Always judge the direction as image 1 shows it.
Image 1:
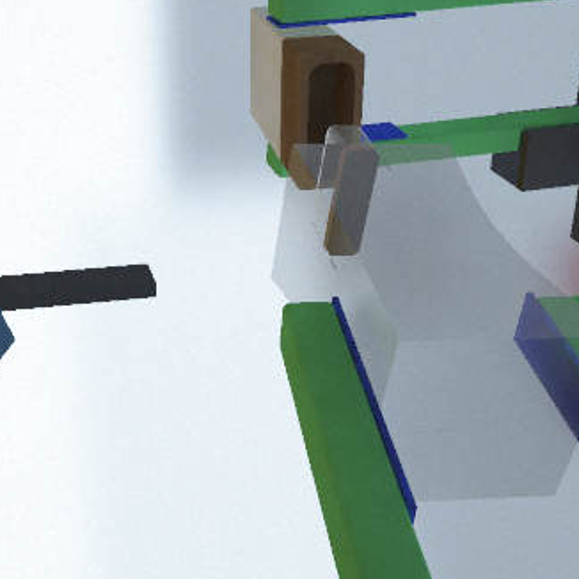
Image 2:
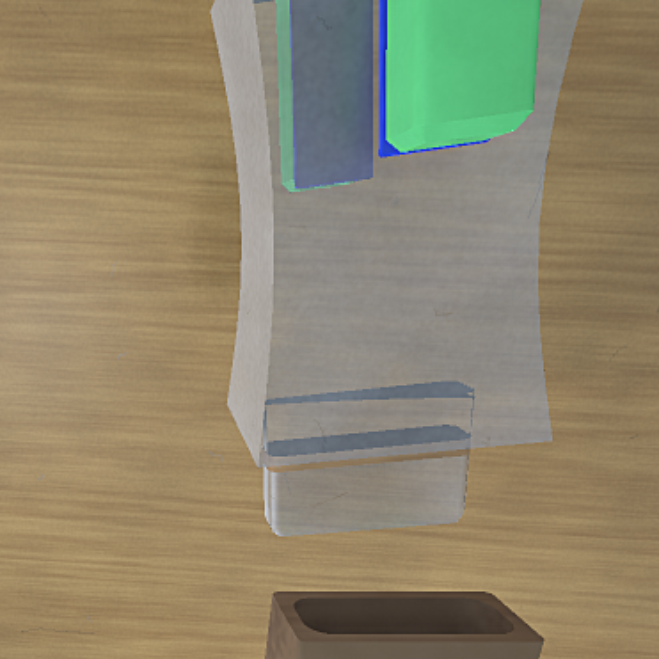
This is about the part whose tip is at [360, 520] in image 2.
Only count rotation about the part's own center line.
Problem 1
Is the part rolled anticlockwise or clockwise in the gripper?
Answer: clockwise
